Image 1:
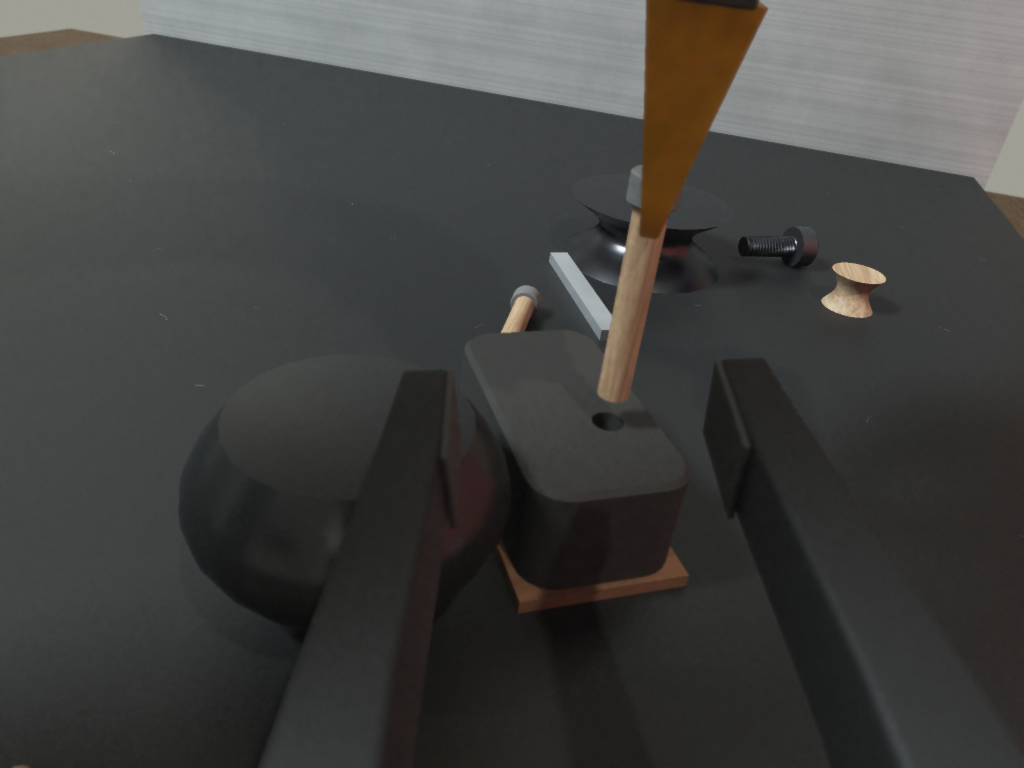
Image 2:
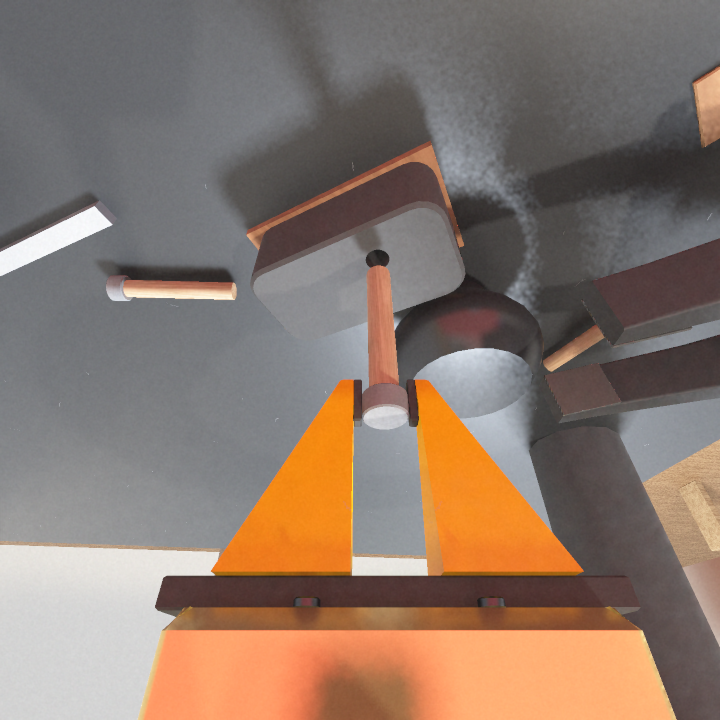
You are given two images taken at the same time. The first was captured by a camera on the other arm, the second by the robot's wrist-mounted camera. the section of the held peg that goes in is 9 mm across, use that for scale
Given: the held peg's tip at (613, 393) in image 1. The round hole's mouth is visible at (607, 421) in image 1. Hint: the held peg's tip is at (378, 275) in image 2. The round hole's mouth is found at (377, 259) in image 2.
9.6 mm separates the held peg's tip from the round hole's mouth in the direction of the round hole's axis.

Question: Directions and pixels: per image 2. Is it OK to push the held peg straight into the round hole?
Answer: Yes. It's lined up and straight, so guide it straight in.
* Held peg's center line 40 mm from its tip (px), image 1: (639, 264)
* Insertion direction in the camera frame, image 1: [-0.10, 0.85, 0.52]
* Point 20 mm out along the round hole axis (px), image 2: (379, 292)
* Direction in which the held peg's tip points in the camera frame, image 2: [0.00, -0.77, 0.64]
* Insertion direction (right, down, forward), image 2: [0.00, -0.77, 0.64]
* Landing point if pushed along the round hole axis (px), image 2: (377, 260)
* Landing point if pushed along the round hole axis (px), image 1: (607, 421)
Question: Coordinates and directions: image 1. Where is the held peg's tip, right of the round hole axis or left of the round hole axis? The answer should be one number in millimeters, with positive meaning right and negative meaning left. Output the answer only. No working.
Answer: -0.2
